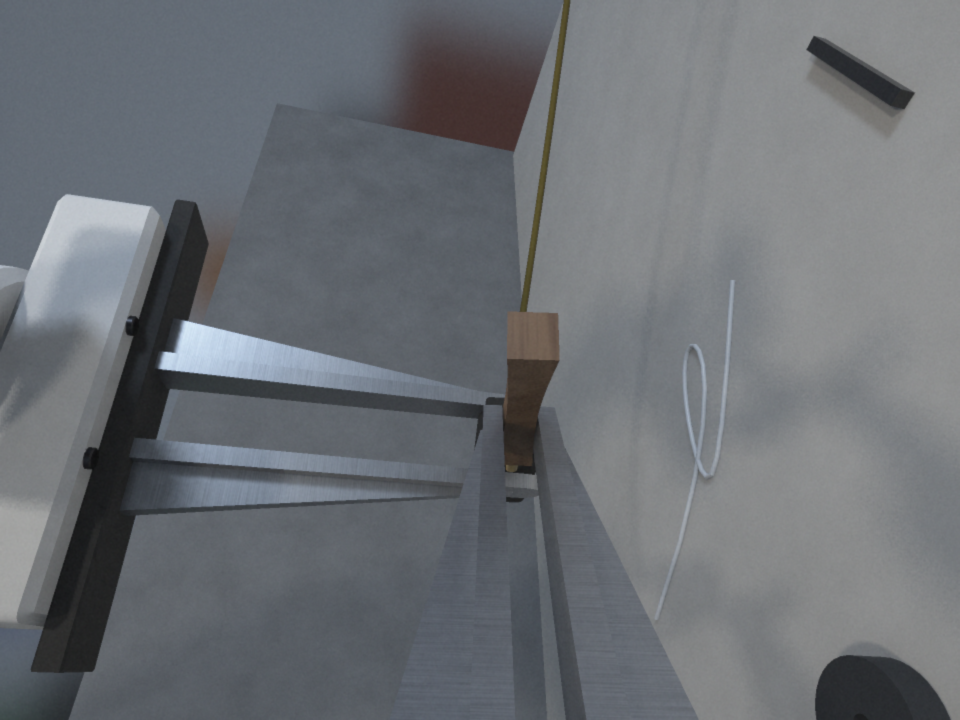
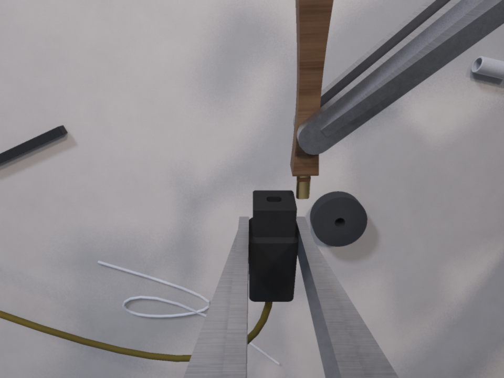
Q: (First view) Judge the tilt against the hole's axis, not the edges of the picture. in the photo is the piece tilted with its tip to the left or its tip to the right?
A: right
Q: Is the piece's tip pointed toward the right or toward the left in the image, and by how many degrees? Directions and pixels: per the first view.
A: Toward the right, 2°
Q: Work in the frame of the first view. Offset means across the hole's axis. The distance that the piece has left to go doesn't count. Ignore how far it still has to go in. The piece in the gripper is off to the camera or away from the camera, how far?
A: To the camera, 10.0 mm.
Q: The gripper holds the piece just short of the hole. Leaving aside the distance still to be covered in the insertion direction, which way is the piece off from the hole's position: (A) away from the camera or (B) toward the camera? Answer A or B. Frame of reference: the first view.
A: B
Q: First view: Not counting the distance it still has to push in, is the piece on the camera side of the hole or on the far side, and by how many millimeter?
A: On the camera side, 10.0 mm.
